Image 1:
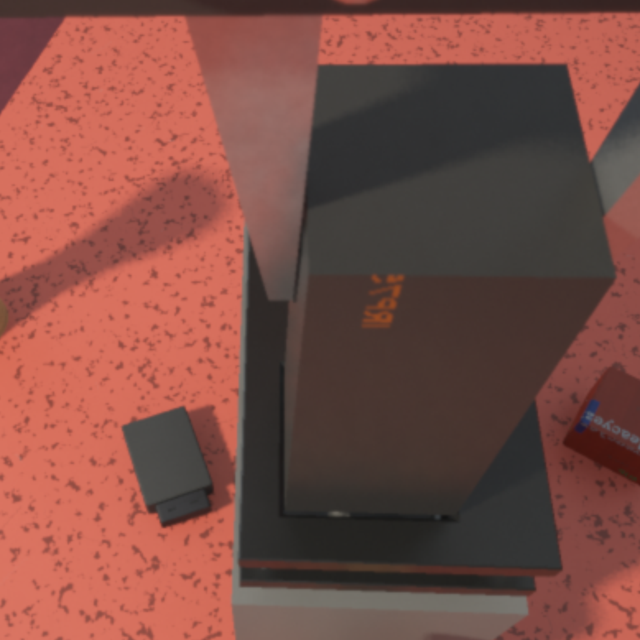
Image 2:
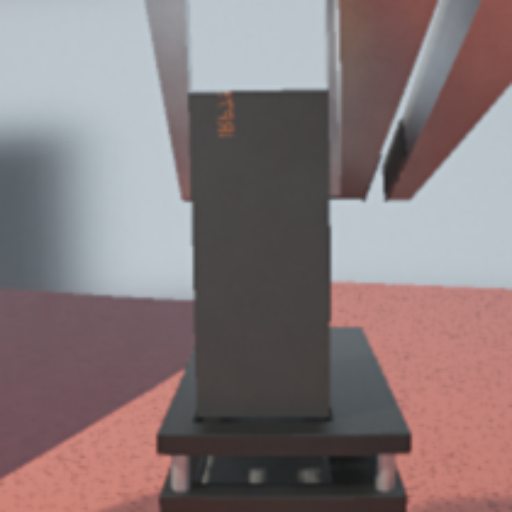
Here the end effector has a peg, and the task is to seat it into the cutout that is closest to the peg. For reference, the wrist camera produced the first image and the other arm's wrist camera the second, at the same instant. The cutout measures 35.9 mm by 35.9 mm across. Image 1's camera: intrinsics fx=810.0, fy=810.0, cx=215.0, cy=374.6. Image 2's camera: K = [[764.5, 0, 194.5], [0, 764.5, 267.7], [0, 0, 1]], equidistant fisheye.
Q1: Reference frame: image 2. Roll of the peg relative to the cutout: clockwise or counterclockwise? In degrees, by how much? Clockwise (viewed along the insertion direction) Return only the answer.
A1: 0.0°
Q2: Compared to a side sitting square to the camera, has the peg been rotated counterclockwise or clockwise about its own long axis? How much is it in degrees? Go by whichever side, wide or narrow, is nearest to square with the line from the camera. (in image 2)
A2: Clockwise, 1.2°
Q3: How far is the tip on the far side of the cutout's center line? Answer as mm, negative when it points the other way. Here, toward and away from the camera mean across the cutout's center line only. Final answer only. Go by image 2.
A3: 0.0
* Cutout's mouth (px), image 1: [365, 437]
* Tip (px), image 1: [365, 435]
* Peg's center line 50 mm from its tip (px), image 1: [402, 312]
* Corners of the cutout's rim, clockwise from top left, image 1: [284, 365], [440, 367], [454, 517], [283, 512]
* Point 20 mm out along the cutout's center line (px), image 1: [377, 396]
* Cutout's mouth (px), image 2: [264, 400]
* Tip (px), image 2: [264, 396]
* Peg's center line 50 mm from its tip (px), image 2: [262, 223]
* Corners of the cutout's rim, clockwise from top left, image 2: [208, 382], [322, 382], [329, 421], [196, 421]
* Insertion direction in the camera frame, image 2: [0.03, 0.99, 0.14]
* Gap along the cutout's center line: 1.2 mm
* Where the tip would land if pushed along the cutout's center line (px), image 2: [264, 400]
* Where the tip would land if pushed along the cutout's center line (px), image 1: [365, 437]
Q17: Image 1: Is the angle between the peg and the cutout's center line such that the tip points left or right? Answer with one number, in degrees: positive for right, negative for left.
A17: 0.0
